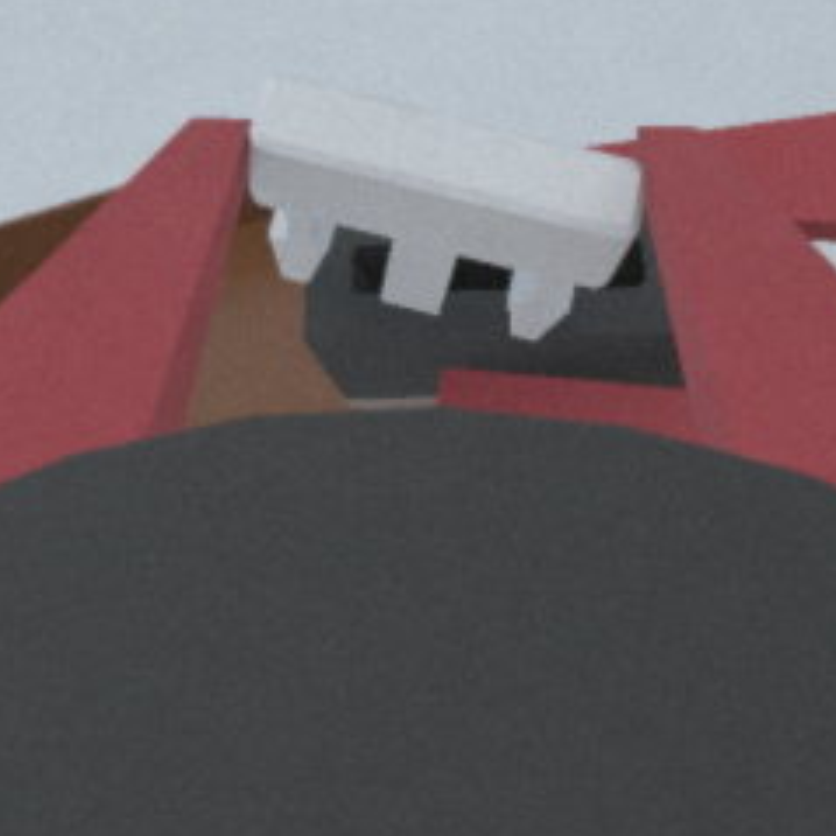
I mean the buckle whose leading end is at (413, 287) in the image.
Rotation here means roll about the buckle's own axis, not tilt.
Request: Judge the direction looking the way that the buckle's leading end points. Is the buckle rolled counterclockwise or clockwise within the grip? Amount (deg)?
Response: 12° clockwise
